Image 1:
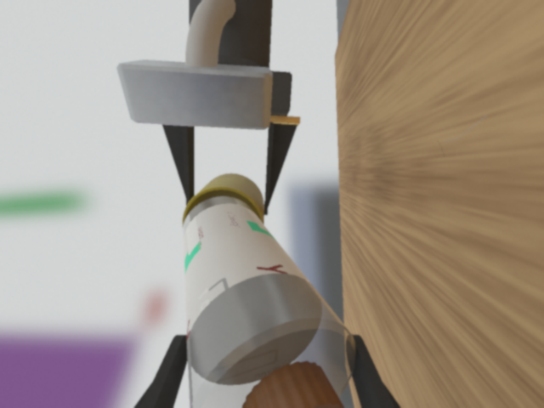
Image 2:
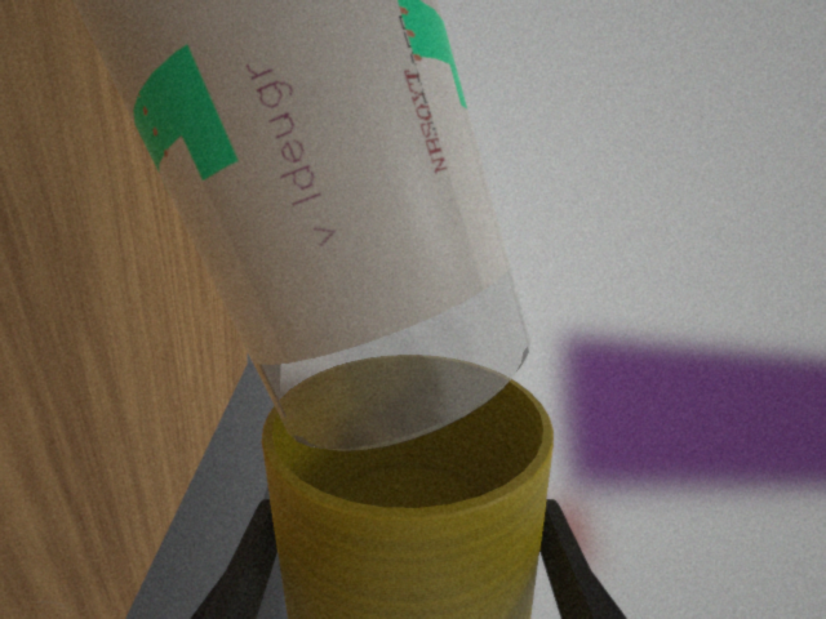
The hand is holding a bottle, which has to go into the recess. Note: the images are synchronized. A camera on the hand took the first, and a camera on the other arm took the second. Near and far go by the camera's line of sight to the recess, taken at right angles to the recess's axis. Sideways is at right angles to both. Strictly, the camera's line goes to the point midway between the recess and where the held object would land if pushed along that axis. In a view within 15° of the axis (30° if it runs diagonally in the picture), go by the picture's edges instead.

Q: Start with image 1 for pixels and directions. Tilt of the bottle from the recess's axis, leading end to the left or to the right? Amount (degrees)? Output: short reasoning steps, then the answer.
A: Leading end at [221, 231]
50 mm back along its center line: [235, 268]
If it were straight, that would be at [206, 267]
The difference has a component of 27.8 px to the right
At about 1.78 px/mm, that's 27.8 / 1.78 = 15.6 mm
Its tail end leans asin(15.6 / 50) = 18° that way, so its leading end points to the left
Answer: Left, 18°

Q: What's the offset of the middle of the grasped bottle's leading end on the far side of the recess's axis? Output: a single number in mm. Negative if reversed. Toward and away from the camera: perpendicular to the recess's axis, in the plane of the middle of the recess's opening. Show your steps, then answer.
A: Image 1: leading end at [221, 231], recess at [223, 226]
Image 2: leading end at [407, 373], recess at [407, 406]
Let g be the gap along the axis, d the offset away from image 1's camera, and s the offset to the right in image 1
s ≈ -0.1 mm
In image 1 it looks 3.4 mm out along the axis: 0.42 g + 0.91 d = 3.4
In image 2 it looks 7.3 mm out along the axis: 0.86 g + 0.47 d + 0.19 s = 7.3
Solving: g = 8.7 mm, d = -0.3 mm
Answer: -0.3

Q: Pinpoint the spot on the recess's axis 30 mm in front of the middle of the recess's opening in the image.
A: [216, 244]

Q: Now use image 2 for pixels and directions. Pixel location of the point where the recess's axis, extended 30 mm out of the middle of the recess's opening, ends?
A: [406, 281]

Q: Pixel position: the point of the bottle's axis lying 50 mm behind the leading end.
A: [323, 150]

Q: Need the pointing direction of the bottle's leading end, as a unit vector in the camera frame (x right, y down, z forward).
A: [0.33, 0.91, 0.25]

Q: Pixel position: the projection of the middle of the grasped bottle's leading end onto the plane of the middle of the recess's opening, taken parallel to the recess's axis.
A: [407, 406]

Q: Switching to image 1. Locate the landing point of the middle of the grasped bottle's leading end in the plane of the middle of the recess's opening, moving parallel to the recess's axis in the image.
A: [223, 226]
